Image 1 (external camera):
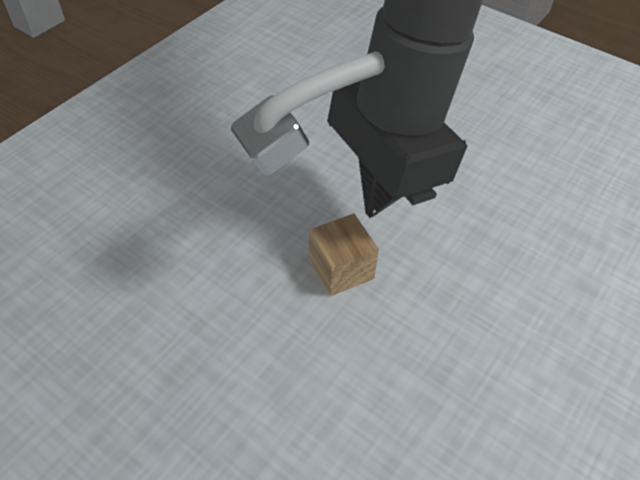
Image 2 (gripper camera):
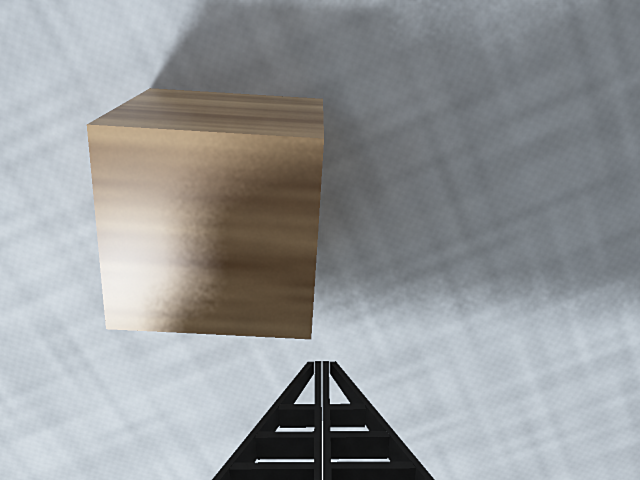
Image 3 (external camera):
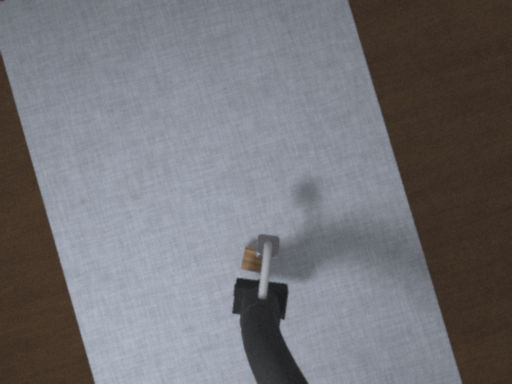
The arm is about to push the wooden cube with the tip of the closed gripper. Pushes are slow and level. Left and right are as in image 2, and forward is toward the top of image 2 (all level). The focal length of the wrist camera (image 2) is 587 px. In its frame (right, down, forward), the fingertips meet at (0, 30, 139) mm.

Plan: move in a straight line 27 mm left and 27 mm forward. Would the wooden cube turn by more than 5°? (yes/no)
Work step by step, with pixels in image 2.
The push goes from (321, 367) to (198, 265).
In image 2, it goes mostly left.
The center of mass is at (224, 203). Projected to the push's height, it's at (219, 212).
The push's line passes below the center of mass.
Pushing left, below the center of mass, turns it clockwise.
Answer: yes
